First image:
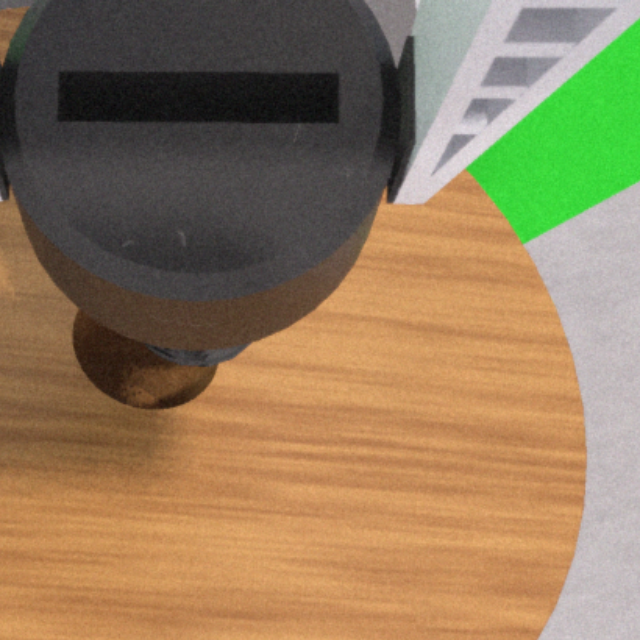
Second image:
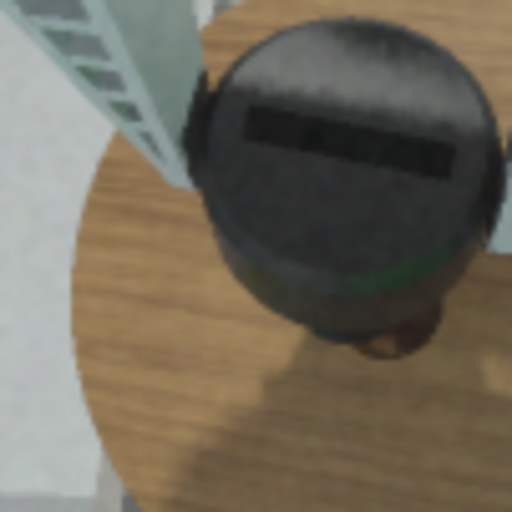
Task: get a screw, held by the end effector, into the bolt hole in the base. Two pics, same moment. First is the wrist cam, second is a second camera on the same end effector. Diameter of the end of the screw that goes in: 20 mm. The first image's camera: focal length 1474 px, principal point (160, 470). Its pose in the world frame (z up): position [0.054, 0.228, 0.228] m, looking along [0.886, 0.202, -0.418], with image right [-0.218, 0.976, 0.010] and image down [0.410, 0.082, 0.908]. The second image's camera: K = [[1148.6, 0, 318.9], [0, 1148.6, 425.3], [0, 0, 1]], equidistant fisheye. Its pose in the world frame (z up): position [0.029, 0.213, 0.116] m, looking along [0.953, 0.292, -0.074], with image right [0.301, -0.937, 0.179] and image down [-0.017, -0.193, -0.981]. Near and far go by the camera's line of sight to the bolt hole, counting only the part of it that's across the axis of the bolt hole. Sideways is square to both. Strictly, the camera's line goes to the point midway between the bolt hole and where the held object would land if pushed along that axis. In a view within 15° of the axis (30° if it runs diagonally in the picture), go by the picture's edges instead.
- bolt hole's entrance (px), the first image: (146, 342)
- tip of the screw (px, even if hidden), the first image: (196, 297)
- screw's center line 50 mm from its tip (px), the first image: (197, 151)
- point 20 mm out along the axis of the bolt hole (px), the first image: (179, 267)
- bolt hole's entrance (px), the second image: (387, 302)
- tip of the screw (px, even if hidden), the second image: (347, 292)
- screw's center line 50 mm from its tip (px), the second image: (348, 181)
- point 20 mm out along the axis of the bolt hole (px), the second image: (357, 292)
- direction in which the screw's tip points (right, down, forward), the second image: [0.02, 0.18, 0.98]
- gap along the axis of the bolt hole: 13.0 mm
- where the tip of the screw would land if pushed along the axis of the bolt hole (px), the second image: (366, 299)
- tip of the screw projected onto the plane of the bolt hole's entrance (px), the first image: (174, 344)
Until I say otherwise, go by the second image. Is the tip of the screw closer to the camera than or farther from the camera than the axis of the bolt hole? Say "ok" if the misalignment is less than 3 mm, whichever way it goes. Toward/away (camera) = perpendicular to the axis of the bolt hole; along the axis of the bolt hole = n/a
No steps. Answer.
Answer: farther
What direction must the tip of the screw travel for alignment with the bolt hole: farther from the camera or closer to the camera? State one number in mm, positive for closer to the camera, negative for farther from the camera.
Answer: 3.9
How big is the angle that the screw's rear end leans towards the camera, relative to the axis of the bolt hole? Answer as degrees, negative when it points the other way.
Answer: 11.5
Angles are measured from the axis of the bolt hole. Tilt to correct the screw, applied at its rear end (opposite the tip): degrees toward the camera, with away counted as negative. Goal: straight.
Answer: -11.5°
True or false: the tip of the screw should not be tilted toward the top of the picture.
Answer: False
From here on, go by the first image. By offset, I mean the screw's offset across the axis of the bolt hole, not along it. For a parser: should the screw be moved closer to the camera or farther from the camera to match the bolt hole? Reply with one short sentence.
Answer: It should be moved closer to the camera.
